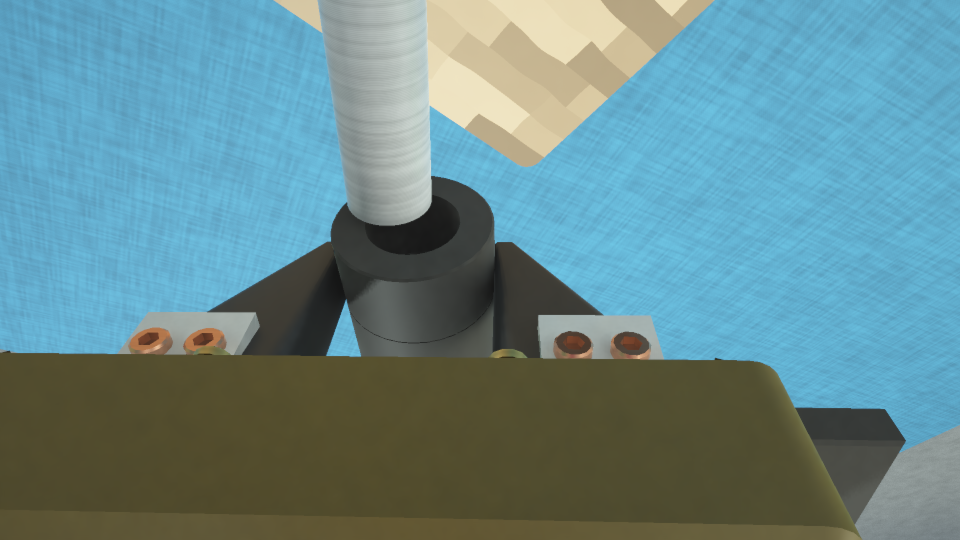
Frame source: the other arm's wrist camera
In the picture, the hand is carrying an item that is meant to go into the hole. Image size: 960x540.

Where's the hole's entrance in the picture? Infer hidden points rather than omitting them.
(412,222)
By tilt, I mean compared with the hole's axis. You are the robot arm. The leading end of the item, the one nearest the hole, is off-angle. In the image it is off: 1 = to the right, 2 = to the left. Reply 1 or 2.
2
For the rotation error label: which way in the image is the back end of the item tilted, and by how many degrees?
Right, 3.4°
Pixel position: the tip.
(389,199)
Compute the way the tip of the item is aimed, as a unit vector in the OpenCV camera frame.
[-0.04, 0.72, 0.69]
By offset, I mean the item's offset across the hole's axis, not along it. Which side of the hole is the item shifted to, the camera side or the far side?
The far side, 5.9 mm.
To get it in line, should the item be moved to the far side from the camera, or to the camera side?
To the camera side, 5.9 mm.
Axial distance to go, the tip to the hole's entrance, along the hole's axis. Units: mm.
1.5 mm
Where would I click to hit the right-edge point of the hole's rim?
(459,216)
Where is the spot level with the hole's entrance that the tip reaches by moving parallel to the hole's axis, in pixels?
(390,205)
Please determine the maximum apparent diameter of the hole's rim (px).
95 px
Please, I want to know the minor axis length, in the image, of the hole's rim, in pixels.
61 px
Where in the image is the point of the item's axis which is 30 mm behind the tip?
(376,40)
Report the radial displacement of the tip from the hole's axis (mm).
6.8 mm
